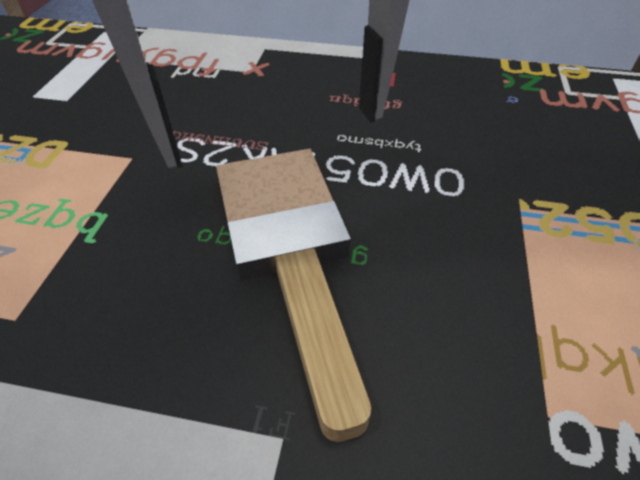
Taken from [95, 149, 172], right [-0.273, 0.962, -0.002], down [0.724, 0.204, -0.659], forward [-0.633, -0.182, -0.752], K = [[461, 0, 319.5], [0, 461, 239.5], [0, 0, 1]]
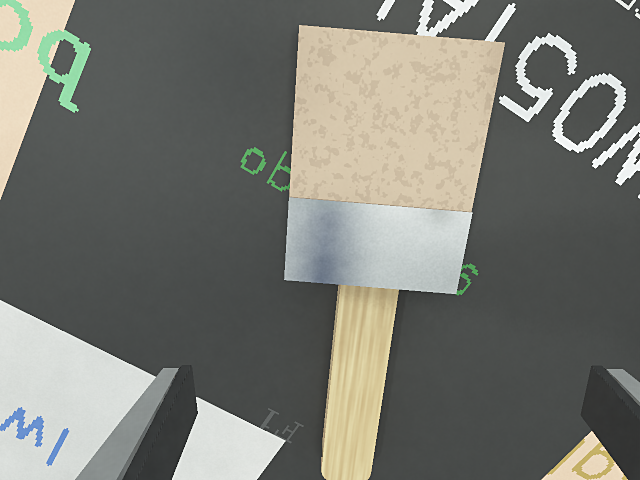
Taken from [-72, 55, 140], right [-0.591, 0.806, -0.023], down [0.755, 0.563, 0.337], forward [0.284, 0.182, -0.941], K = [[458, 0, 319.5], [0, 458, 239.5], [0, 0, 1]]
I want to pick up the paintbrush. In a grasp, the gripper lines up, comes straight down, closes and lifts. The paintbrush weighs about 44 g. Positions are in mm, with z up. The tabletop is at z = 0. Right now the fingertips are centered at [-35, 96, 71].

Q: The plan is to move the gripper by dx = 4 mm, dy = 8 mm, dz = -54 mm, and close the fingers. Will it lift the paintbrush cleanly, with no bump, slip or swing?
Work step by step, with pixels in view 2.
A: Open fingertips: [263, 294] and [498, 294]
Their height above the table: 17 mm
Way in: clear.
Between the pads: nothing. They close 4 mm short of it.
Answer: No
